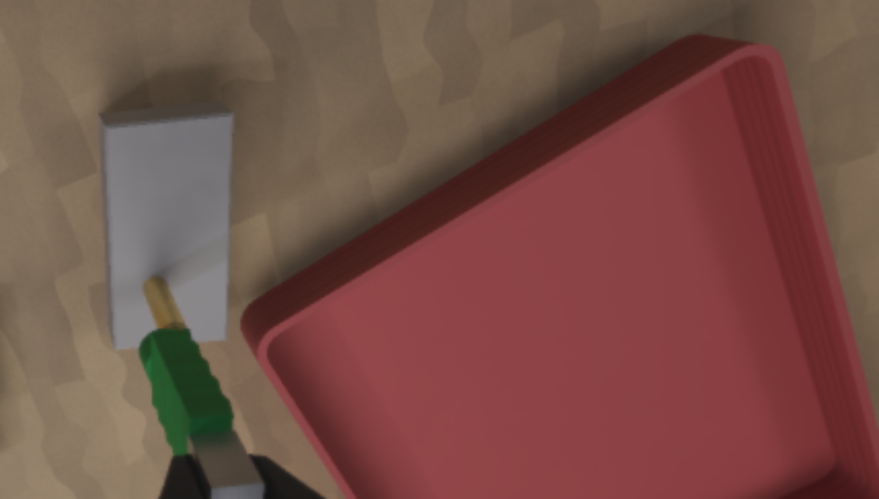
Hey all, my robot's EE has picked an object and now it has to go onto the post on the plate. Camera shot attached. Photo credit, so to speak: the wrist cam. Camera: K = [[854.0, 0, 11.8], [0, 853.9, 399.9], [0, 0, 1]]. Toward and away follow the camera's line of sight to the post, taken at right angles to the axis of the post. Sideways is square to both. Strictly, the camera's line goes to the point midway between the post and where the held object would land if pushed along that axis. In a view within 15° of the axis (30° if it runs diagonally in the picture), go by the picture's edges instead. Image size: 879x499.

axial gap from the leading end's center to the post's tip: 4 mm
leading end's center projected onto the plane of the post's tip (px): x=158, y=341
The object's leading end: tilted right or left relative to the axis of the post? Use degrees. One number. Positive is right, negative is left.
-2
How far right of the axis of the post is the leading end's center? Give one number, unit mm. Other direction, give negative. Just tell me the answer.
-4
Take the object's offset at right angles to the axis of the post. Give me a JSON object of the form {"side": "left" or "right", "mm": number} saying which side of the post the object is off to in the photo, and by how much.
{"side": "left", "mm": 4}
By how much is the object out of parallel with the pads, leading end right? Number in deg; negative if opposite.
-3
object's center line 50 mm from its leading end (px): x=217, y=468
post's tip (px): x=175, y=336
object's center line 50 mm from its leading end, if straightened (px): x=206, y=469
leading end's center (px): x=161, y=349
